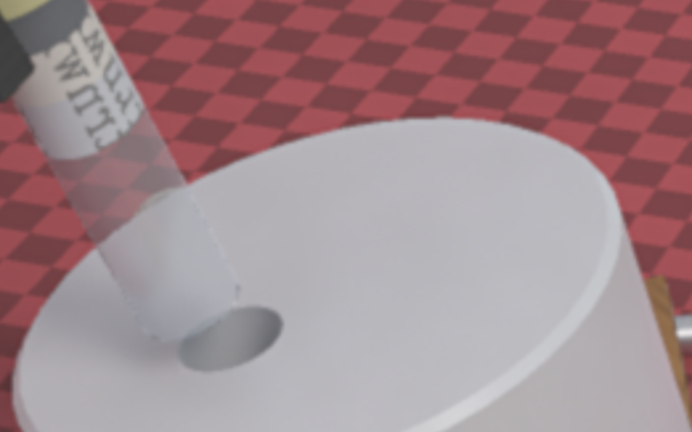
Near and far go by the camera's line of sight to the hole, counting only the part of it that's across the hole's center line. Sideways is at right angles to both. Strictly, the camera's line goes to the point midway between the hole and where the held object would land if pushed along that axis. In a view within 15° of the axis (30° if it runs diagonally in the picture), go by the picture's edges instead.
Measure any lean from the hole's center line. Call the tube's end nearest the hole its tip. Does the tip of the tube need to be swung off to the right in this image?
No.
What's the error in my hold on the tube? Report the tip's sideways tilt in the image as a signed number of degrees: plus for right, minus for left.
5°
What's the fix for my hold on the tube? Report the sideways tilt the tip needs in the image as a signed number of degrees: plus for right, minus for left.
-5°
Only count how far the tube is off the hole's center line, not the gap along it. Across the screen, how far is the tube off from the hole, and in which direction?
4 mm to the left
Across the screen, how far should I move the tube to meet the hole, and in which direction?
4 mm to the right
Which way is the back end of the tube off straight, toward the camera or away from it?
Toward the camera, by 3°.
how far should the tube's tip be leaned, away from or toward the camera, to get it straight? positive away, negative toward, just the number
-3°
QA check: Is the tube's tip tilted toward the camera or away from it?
The tip is tilted 3° away from the camera.
